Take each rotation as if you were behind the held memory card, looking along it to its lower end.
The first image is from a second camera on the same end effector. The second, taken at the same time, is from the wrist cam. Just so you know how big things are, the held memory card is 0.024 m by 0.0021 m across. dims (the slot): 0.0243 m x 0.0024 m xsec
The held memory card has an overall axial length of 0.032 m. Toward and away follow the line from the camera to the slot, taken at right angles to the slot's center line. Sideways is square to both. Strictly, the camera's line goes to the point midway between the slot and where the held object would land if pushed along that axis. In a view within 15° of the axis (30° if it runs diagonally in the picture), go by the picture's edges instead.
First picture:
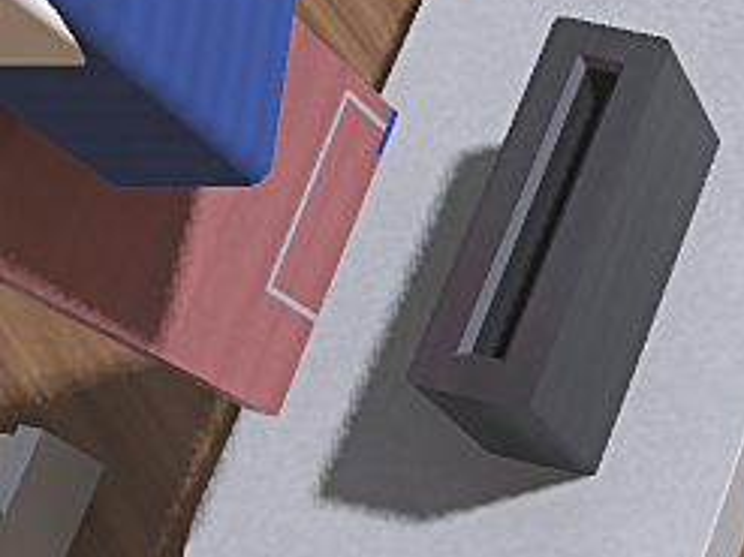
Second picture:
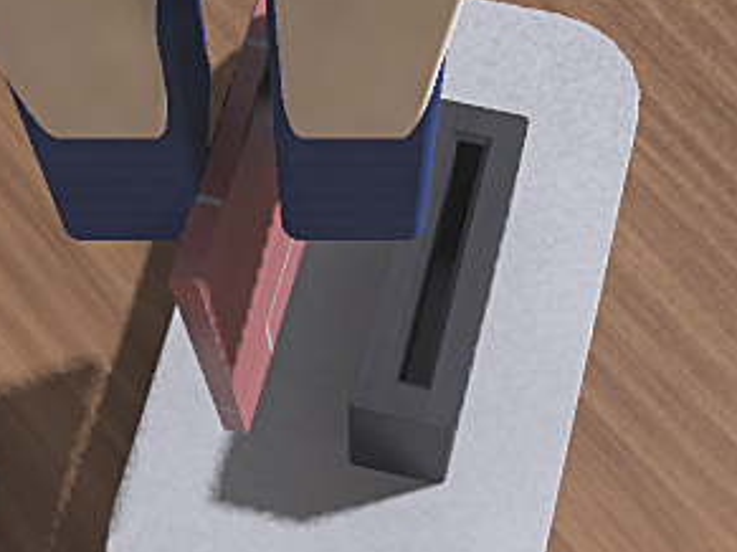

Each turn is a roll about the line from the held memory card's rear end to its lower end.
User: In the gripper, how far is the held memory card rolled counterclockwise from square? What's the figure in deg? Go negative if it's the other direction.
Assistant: -15

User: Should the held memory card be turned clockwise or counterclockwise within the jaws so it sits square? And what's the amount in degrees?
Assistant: 15° counterclockwise
